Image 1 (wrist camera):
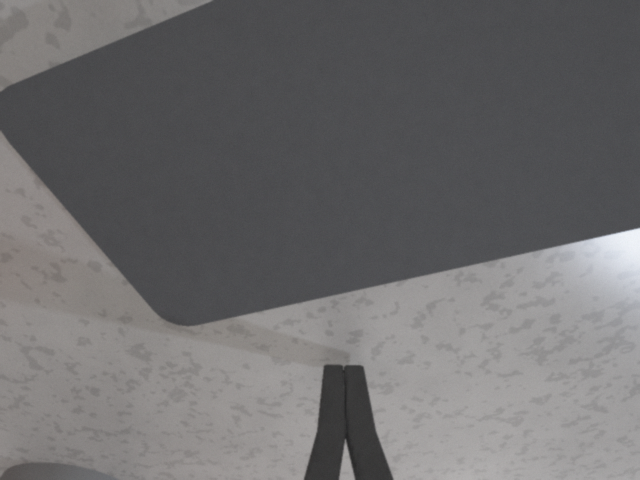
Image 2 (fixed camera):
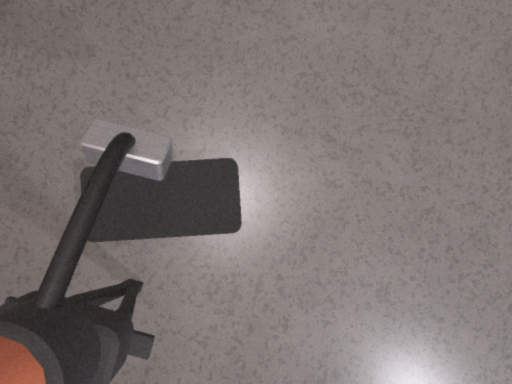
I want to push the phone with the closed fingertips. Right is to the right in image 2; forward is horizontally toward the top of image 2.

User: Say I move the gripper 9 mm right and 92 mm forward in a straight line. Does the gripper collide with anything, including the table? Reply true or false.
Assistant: true
